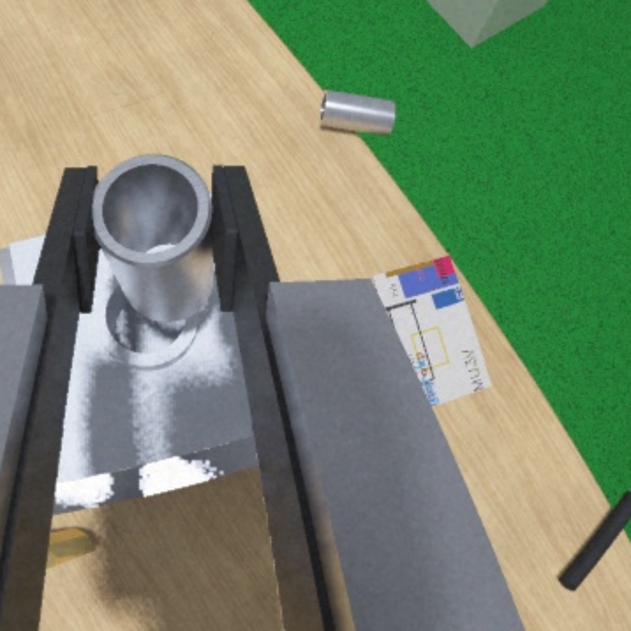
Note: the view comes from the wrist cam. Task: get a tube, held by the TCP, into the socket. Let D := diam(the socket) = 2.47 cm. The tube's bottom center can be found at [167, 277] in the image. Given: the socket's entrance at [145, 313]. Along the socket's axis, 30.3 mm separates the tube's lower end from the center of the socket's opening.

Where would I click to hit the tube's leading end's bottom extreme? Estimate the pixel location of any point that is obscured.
[168, 322]
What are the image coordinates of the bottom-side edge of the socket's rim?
[145, 353]
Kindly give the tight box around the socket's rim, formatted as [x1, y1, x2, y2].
[105, 275, 186, 353]
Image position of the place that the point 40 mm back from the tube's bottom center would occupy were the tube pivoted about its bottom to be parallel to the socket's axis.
[162, 219]
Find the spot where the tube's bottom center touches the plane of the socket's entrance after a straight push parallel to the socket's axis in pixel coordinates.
[170, 306]
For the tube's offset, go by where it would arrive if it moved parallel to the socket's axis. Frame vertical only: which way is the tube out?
Toward the top
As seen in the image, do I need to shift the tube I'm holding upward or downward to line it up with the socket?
downward
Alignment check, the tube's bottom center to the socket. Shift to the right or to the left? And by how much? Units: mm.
left, 7.5 mm
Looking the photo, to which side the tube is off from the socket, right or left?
Right
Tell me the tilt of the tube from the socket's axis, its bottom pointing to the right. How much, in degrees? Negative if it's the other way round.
3
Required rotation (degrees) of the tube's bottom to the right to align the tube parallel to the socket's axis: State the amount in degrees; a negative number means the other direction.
-3
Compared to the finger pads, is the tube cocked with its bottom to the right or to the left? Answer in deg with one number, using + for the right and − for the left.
5
